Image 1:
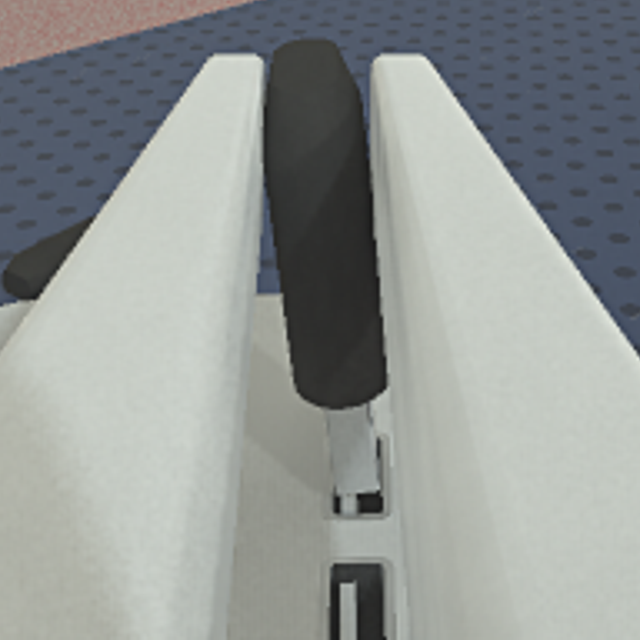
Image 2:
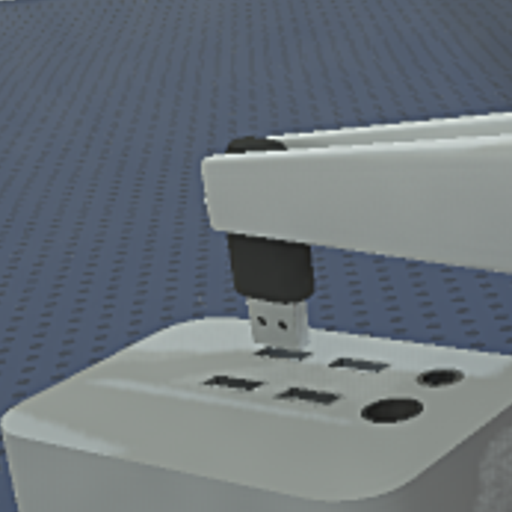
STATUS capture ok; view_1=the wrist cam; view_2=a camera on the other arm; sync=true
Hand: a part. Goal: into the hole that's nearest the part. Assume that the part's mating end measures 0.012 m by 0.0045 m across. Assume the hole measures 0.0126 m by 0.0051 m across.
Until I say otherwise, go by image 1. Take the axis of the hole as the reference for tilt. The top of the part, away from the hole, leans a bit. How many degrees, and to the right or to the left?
4° to the left

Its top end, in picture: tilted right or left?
left

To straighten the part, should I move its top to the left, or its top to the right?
Top to the right

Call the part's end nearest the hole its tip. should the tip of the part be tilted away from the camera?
no
